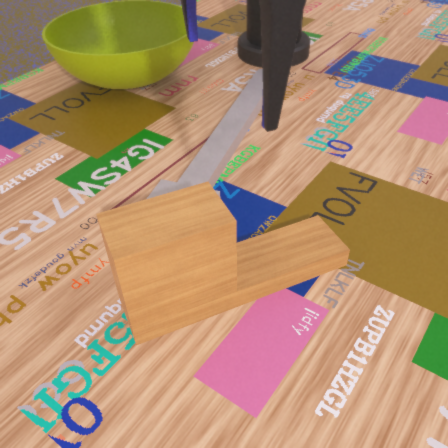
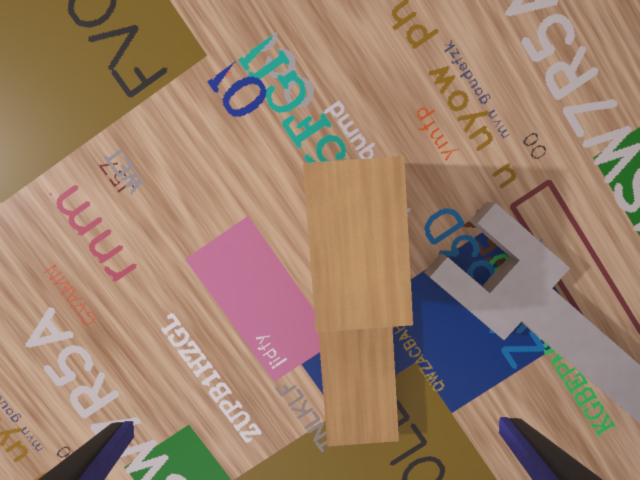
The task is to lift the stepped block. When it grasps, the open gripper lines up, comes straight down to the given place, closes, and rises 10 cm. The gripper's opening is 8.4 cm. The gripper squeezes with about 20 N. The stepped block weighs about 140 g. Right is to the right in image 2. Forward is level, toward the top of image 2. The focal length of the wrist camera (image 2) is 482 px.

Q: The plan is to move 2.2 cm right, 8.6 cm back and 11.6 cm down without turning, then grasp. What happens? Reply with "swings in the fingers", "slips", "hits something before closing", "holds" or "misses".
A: misses

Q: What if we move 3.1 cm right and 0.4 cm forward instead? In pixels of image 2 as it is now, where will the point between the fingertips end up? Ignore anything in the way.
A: (450, 409)
